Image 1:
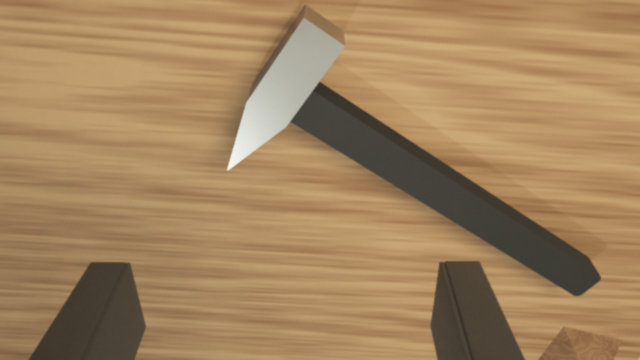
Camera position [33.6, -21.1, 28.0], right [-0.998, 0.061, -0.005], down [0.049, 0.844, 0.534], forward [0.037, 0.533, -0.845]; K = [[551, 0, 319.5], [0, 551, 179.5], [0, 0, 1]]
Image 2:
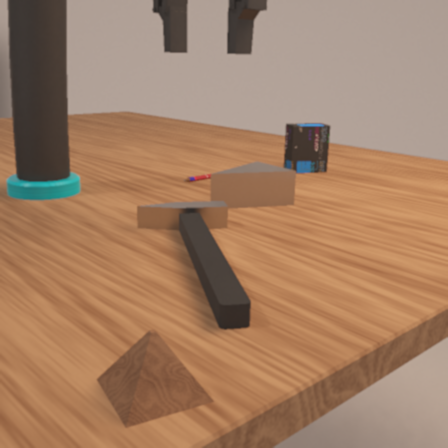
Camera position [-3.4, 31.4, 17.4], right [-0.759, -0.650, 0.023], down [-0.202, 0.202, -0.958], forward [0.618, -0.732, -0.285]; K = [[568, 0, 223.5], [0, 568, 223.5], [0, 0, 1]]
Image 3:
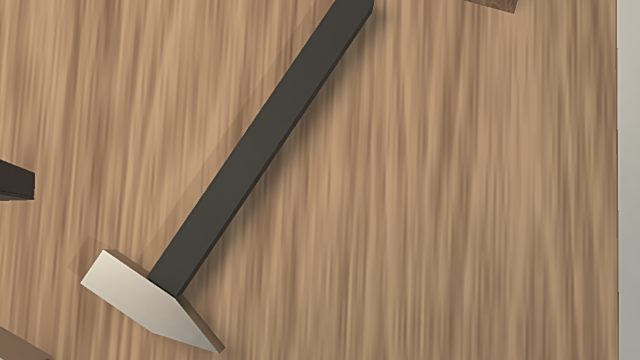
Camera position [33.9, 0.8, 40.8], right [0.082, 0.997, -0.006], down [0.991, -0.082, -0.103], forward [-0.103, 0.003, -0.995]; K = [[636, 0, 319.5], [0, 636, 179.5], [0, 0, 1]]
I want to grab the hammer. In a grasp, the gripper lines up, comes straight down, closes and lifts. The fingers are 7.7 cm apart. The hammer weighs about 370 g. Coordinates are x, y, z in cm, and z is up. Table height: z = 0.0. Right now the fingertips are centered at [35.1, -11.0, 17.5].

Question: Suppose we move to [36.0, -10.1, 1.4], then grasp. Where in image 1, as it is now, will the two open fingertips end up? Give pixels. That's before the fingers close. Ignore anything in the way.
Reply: [214, 87] and [363, 87]

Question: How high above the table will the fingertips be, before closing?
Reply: 1.4 cm

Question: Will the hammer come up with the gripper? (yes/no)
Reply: yes

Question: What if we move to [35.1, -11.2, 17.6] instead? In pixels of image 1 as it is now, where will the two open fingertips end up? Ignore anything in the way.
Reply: [136, 291] and [435, 291]

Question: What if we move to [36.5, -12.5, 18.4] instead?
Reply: [53, 277] and [384, 276]
